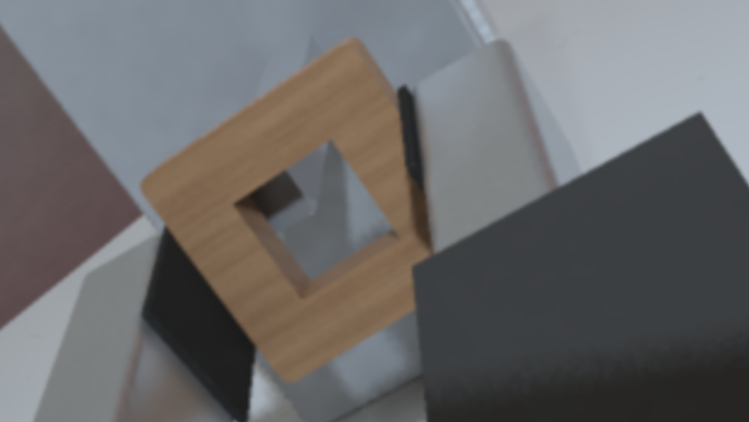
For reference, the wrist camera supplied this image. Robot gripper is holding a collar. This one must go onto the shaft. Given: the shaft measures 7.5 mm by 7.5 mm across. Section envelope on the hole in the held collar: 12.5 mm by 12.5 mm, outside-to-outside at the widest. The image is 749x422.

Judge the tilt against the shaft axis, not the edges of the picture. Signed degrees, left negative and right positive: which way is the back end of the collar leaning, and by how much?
-6°

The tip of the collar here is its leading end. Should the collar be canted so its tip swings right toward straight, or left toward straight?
Left

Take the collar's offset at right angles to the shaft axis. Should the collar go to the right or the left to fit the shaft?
It should go to the left.

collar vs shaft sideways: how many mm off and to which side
6.0 mm, right

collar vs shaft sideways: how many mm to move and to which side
6.0 mm, left

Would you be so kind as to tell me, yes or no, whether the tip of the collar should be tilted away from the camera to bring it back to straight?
No

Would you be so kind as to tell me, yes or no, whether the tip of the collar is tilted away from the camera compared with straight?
Yes

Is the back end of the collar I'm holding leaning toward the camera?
Yes.

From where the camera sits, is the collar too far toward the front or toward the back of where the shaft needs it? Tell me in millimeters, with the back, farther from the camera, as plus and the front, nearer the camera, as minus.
-2.0 mm

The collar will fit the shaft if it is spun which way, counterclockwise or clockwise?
clockwise

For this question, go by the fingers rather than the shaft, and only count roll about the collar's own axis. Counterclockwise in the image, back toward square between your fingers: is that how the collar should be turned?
No

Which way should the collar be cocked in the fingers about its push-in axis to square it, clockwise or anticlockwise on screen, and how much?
clockwise, 3°

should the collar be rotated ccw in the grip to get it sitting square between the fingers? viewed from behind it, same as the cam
no
